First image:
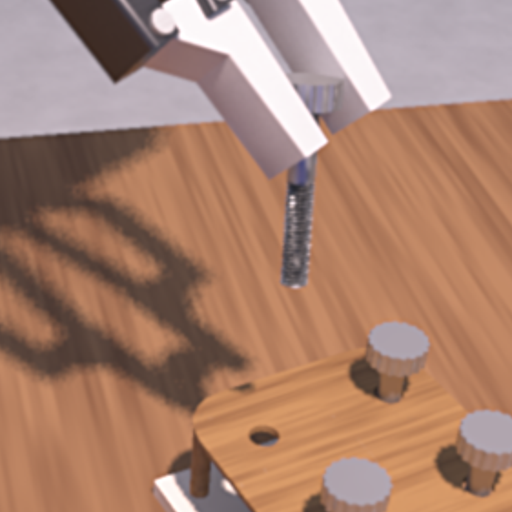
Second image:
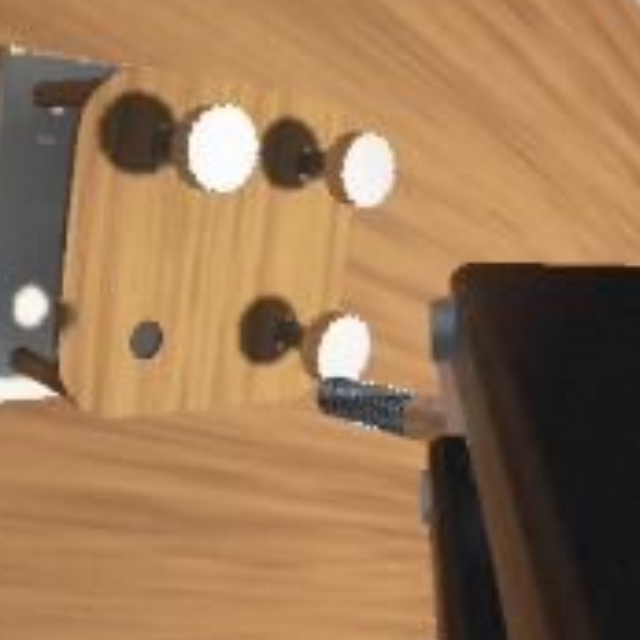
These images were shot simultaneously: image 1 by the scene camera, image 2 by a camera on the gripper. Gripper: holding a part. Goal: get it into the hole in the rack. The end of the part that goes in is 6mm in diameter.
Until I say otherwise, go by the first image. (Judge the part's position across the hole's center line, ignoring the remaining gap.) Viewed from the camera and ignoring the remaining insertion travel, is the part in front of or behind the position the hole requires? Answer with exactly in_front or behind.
in_front
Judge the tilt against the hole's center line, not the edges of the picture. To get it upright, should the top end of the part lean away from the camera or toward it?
toward
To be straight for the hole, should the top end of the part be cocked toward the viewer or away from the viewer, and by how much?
Toward the viewer, 17°
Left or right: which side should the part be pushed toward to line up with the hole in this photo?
left
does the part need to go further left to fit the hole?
yes
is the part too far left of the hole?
no
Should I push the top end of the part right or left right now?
Right
